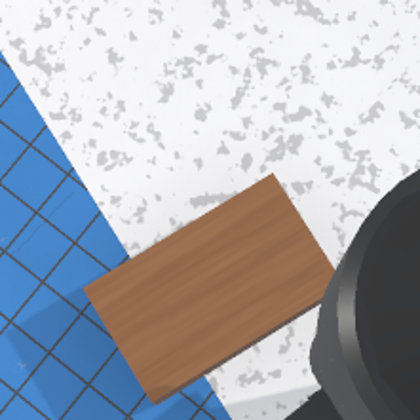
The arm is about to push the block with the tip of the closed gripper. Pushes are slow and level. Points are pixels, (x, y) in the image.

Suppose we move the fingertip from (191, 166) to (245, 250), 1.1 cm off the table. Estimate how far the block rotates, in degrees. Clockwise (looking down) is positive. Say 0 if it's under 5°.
14
